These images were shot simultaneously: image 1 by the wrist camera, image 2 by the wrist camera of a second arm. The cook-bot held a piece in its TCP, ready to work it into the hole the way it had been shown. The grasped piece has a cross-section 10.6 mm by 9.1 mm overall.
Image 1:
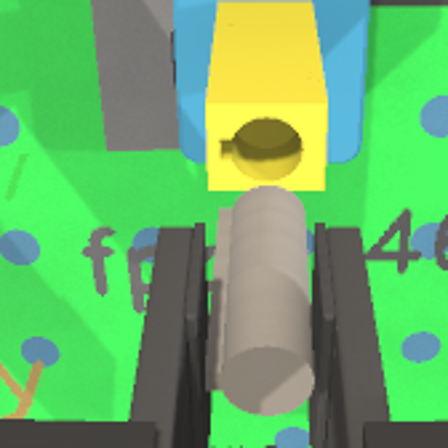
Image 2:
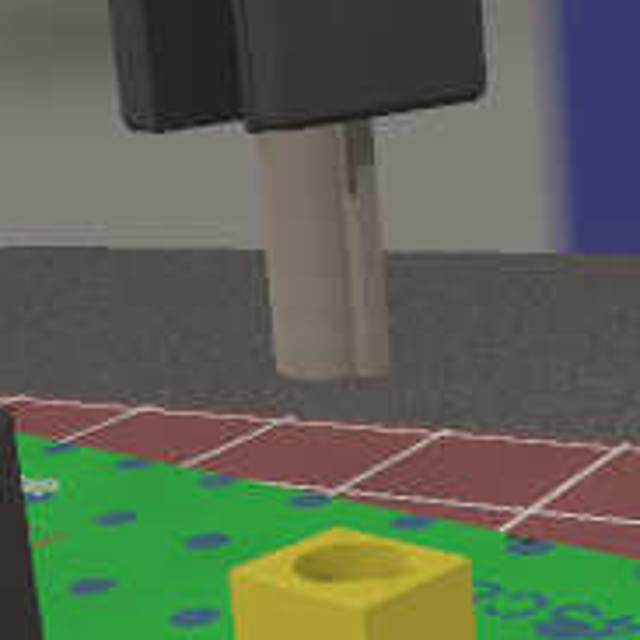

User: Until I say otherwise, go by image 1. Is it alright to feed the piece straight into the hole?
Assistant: Yes. It's lined up and straight, so slide it straight in.
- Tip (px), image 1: [268, 217]
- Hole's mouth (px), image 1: [266, 150]
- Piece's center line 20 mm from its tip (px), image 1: [267, 317]
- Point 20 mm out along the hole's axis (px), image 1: [267, 227]
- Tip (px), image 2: [329, 365]
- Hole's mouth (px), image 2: [348, 562]
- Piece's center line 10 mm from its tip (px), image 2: [320, 249]
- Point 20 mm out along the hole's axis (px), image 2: [328, 340]
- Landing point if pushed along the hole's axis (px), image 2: [347, 562]
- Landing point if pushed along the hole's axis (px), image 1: [267, 149]
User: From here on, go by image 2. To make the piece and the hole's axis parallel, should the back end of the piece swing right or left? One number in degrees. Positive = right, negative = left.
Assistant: 0
